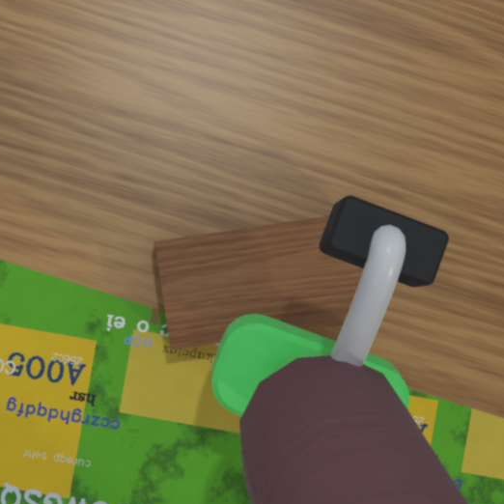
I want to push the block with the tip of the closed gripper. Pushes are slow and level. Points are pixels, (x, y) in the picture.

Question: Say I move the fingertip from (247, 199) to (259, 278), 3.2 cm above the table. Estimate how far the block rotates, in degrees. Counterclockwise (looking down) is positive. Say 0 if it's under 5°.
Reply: 0
